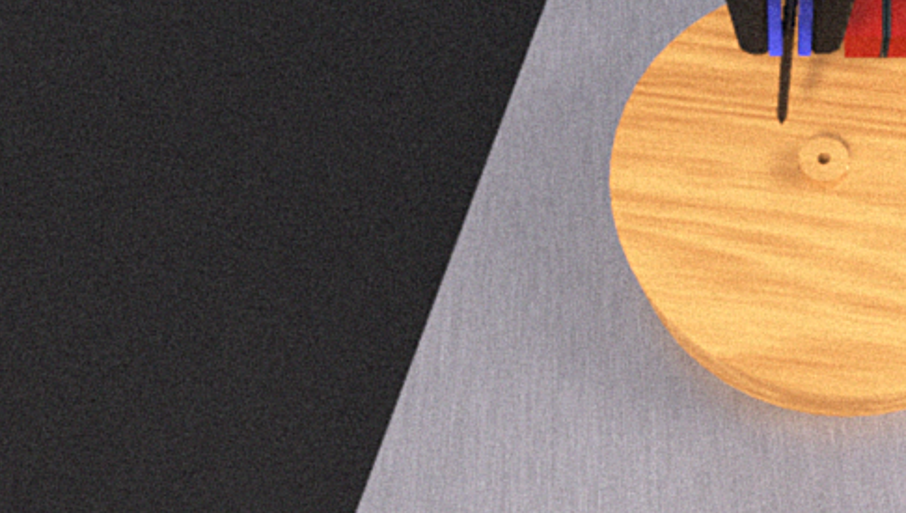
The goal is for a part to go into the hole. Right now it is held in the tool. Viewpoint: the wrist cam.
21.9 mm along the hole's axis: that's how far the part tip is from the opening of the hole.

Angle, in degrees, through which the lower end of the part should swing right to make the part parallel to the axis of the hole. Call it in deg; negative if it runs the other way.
+3
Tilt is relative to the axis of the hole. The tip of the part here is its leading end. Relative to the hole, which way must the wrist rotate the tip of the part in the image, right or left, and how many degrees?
Right, 3 degrees
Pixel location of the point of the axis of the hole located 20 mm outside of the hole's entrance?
[827, 117]
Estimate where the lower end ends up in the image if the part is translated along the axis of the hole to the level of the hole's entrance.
[782, 168]
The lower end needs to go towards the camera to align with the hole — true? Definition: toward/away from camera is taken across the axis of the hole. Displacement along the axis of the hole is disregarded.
No
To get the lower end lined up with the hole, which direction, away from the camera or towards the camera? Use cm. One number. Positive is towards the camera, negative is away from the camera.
-0.34
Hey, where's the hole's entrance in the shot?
[823, 158]
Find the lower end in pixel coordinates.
[781, 124]
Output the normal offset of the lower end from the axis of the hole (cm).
1.12
